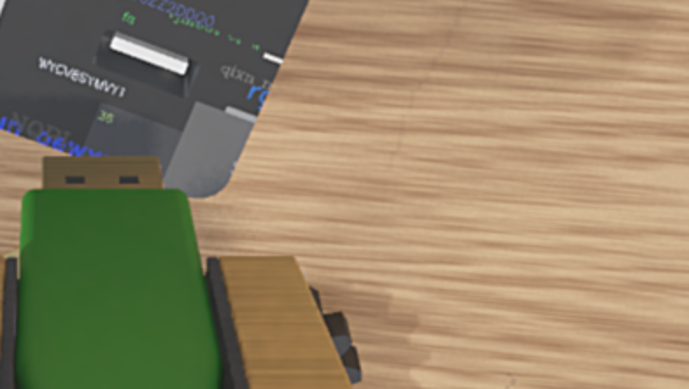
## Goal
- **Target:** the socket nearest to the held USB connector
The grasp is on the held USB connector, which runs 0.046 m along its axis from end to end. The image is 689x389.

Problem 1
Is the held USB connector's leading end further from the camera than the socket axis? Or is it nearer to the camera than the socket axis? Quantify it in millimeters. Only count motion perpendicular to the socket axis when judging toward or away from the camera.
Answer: Further, 2.3 mm
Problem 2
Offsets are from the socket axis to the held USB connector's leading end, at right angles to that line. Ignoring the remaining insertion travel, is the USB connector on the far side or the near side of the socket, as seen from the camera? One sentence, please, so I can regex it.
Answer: It is on the far side.
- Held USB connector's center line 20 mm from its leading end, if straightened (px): (85, 260)
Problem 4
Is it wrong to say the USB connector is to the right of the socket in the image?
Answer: Yes
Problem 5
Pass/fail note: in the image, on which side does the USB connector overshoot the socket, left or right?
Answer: Left
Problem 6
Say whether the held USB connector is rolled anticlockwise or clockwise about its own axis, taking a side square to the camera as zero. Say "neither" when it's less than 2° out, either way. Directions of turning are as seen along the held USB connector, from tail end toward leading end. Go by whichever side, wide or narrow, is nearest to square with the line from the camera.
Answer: Clockwise
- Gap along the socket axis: 31.8 mm
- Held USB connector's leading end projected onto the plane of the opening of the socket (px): (115, 78)
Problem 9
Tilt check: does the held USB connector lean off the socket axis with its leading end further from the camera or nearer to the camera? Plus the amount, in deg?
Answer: Nearer, 3°
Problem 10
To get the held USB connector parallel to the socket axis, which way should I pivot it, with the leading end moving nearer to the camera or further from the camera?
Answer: Further
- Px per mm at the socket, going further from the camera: 7.7
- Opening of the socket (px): (146, 63)
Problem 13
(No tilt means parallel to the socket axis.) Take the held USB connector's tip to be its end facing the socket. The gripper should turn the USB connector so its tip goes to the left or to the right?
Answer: So the tip goes to the right.
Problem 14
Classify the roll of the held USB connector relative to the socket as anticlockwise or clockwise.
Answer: Anticlockwise
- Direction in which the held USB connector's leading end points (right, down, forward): [0.00, -0.41, 0.91]
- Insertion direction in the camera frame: [0.10, -0.35, 0.93]
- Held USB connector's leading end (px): (99, 175)
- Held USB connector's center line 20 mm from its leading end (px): (107, 274)
